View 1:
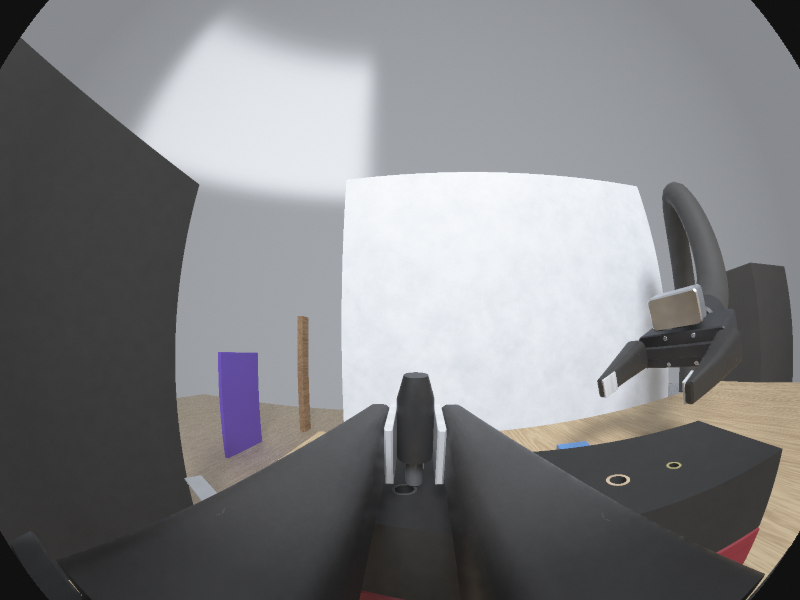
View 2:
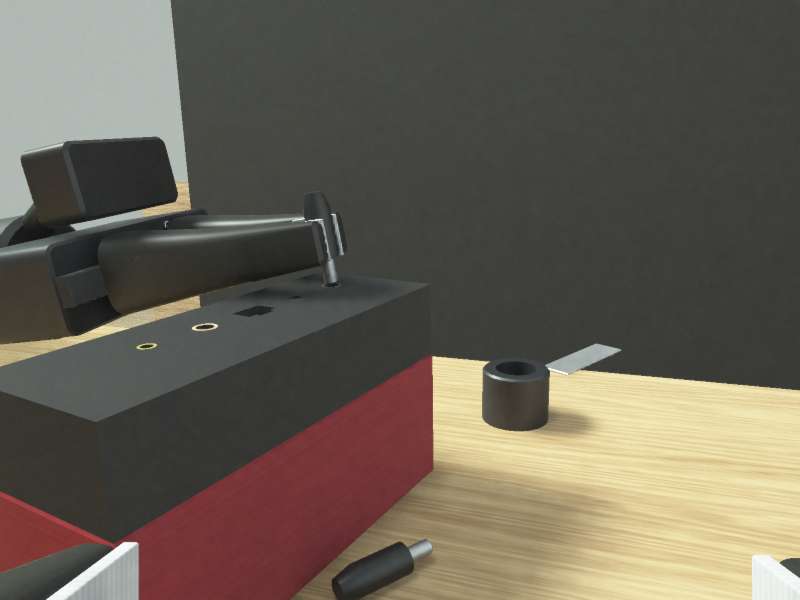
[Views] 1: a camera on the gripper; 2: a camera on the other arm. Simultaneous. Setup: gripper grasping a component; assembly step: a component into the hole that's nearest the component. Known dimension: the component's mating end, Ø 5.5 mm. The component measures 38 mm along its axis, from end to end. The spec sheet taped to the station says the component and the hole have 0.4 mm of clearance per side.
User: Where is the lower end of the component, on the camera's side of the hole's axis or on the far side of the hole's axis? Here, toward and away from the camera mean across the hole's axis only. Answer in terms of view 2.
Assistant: camera's side
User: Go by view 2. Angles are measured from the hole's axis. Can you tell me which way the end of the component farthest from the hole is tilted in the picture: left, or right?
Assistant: Left
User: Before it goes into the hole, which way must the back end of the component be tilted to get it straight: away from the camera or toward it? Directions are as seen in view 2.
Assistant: The back end must be tilted 2° toward the camera.
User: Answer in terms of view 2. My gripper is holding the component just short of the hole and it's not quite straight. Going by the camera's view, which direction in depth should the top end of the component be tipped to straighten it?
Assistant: Toward the camera
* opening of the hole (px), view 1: (404, 489)
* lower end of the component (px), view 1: (414, 483)
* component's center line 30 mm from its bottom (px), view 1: (415, 399)
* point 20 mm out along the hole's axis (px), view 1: (403, 433)
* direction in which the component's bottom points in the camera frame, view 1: [0.00, 1.00, -0.02]
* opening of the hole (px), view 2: (331, 285)
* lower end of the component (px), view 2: (331, 283)
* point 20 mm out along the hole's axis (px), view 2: (329, 237)
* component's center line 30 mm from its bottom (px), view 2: (317, 211)
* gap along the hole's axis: 1.5 mm
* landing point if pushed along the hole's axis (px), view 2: (331, 287)
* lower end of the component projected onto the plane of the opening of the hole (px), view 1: (414, 487)
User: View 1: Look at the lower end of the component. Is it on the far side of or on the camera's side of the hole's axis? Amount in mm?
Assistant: far side, 1.4 mm
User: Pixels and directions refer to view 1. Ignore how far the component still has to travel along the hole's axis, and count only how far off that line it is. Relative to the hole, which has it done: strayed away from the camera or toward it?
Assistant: away
